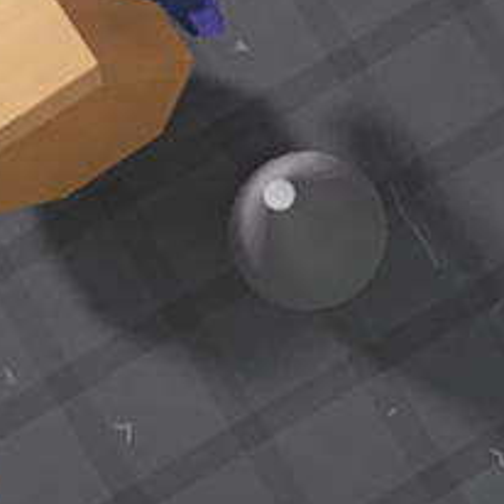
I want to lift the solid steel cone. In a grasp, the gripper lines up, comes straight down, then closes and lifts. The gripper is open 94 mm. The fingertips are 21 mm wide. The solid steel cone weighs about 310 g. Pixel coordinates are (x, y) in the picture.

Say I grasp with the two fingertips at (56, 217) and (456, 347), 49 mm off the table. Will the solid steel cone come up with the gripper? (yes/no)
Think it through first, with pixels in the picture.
Way in: clear.
The fingers overlap it by 4 mm from their tips.
They only catch its edge, so the first finger pushes it aside.
Answer: no
